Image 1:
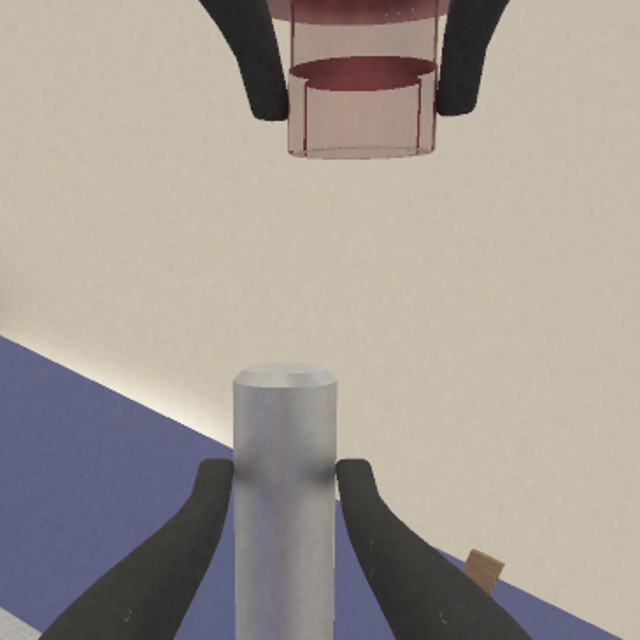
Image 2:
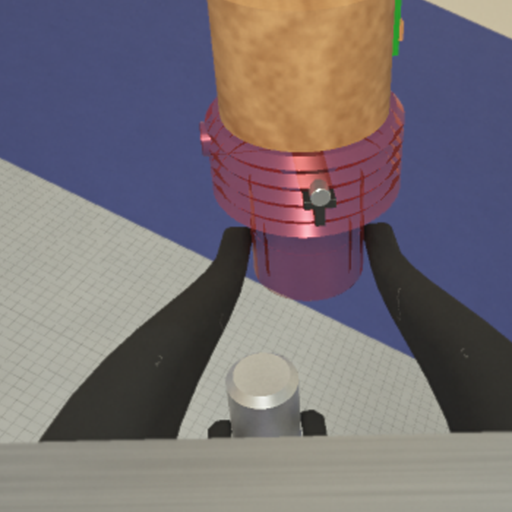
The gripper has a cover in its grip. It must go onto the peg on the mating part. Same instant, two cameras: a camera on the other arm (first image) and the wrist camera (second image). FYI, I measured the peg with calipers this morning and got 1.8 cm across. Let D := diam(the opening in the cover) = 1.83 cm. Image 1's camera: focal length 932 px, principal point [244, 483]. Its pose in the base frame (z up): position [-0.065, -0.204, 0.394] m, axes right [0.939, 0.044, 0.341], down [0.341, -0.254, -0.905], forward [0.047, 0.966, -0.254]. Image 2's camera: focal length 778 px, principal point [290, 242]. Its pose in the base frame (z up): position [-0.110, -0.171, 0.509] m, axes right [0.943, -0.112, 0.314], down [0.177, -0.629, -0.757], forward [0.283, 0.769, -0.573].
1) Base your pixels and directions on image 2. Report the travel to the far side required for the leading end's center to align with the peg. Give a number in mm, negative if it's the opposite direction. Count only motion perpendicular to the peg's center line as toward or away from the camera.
0.0
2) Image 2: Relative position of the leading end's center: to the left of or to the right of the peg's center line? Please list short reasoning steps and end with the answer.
Leading end at [308, 264], peg at [261, 374]
Gap along the axis ≈ 34.5 mm
Pushed straight on, it lands at [311, 371]
Its miss has a component of 49.8 px right
Scale that way ≈ 4.11 px/mm
Offset = 49.8 / 4.11 = 12.1 mm
Answer: Right
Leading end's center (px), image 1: [360, 153]
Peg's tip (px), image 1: [284, 368]
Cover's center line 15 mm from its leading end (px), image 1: [363, 52]
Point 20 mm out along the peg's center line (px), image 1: [285, 247]
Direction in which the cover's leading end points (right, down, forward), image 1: [0.01, 0.97, 0.25]
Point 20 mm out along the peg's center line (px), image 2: [256, 315]
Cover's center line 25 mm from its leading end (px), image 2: [305, 167]
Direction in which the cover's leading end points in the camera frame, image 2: [0.04, 0.77, 0.64]
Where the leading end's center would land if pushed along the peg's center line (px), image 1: [356, 368]
